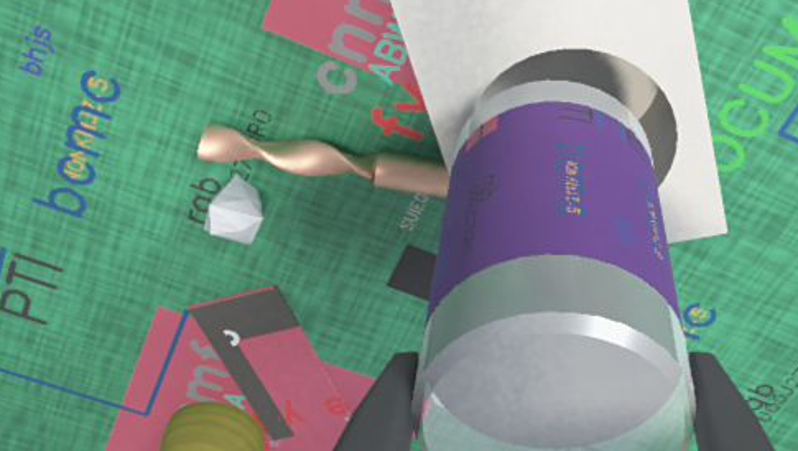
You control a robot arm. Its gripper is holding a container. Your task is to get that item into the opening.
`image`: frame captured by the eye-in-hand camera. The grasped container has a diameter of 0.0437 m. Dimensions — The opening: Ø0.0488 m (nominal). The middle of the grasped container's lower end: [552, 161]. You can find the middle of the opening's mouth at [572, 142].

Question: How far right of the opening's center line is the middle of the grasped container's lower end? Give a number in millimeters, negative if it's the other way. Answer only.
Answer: -4.7

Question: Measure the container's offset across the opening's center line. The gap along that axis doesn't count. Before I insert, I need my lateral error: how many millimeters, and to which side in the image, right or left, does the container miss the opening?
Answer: 4.7 mm, left

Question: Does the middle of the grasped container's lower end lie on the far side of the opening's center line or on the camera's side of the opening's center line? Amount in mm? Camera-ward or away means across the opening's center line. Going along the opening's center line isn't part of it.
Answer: 1.0 mm to the camera's side
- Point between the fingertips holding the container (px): [553, 369]
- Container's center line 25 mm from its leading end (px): [552, 232]
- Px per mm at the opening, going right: 4.3
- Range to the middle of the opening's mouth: 21.1 cm
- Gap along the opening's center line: 9.6 mm
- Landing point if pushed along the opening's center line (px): [552, 138]
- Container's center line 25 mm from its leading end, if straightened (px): [552, 232]
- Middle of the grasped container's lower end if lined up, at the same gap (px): [573, 165]
